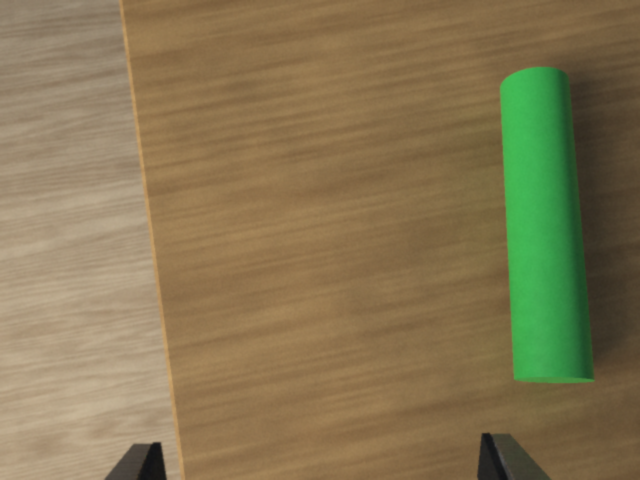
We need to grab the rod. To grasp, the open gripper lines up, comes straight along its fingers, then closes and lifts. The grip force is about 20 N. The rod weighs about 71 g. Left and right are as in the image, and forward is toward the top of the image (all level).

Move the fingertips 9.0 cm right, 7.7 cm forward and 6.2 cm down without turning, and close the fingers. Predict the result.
It's held firmly, and lifts cleanly.
